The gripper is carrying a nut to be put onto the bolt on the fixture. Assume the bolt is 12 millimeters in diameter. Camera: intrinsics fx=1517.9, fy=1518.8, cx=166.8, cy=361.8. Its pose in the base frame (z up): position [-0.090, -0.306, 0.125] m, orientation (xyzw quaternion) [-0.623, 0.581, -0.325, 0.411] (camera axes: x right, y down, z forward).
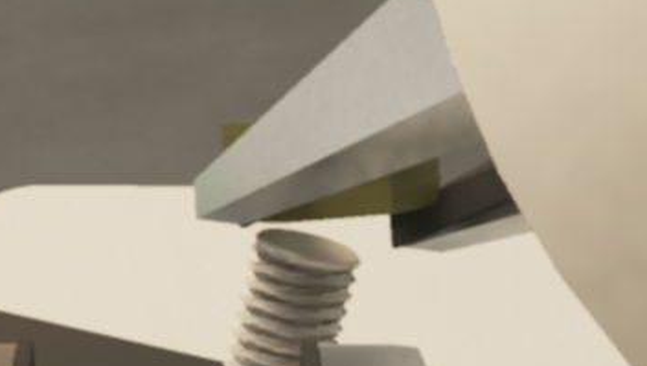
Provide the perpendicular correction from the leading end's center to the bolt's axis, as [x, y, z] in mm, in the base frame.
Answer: [2.5, 1.7, 0.1]
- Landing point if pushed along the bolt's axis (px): (323, 254)

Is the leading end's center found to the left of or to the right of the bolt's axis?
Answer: Right

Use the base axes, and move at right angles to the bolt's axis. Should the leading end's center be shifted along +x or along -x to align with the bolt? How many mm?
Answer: 2.5 mm +x

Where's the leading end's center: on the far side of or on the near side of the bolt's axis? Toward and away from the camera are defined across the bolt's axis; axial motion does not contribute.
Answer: Near side

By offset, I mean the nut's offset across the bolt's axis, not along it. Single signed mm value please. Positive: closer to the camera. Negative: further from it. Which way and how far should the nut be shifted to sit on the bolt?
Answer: -2.5
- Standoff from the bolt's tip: 4.6 mm

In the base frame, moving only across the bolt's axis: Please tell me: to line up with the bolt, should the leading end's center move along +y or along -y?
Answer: +y
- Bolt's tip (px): (308, 244)

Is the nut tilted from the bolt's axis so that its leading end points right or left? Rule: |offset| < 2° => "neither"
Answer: Right

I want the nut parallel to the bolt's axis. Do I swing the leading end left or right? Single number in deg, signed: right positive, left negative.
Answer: -19

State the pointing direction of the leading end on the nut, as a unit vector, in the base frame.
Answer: [-0.30, -0.06, -0.95]

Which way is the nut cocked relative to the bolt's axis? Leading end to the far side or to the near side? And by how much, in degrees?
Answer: 8° to the near side

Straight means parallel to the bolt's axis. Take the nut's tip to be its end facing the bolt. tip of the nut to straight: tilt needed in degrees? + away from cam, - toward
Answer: +8°
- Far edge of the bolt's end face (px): (311, 232)
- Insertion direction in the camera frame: [-0.21, 0.92, 0.33]
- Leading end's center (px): (334, 212)
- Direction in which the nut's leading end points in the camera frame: [0.09, 0.98, 0.16]
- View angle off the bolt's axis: 77°
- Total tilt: 21°
